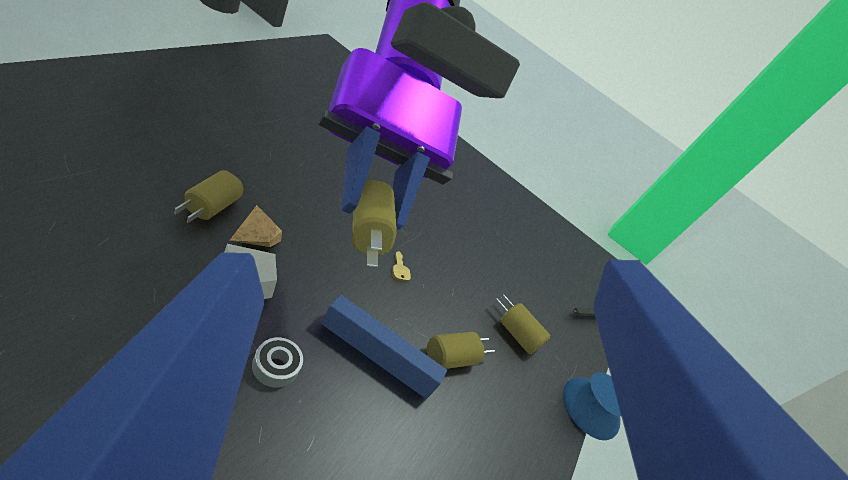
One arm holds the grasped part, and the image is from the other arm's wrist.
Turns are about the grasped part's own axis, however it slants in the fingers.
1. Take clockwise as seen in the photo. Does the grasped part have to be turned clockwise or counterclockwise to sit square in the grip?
Clockwise
